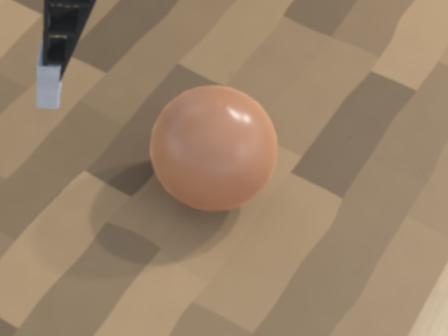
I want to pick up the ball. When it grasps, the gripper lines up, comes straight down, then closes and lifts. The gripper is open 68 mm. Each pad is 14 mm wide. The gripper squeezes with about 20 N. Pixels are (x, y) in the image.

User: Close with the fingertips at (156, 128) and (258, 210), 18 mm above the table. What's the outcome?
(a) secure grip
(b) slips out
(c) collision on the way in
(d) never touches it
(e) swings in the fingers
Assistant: a
